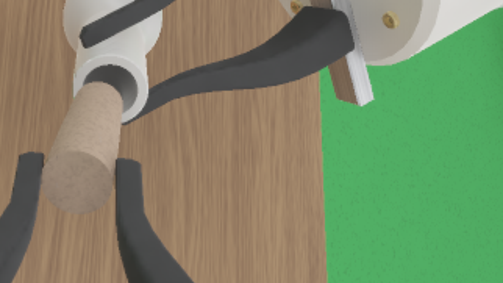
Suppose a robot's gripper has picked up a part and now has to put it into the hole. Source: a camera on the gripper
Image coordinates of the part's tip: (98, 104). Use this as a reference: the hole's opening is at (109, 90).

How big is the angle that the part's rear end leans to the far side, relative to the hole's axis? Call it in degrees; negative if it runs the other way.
0.7

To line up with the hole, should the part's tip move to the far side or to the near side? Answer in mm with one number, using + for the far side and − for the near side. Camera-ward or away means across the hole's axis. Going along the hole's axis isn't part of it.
-1.7

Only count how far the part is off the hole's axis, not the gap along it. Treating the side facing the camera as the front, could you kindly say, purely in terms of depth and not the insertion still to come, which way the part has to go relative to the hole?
Toward the front

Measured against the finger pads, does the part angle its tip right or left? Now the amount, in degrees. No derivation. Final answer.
Right, 6.1 deg
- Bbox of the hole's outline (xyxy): [81, 64, 138, 116]
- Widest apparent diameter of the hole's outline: 56 px
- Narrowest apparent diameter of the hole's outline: 52 px
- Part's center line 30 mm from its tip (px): (82, 160)
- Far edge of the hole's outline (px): (108, 116)
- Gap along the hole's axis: 5.5 mm
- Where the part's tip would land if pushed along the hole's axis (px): (98, 96)
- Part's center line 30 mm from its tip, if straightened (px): (94, 160)
